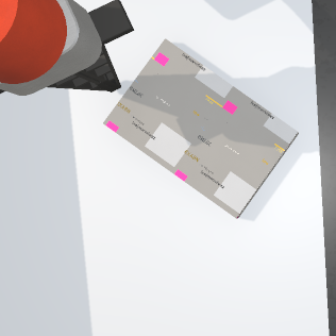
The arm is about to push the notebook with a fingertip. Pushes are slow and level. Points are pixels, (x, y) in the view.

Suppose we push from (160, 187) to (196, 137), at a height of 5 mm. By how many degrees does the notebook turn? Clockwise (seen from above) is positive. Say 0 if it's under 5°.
0
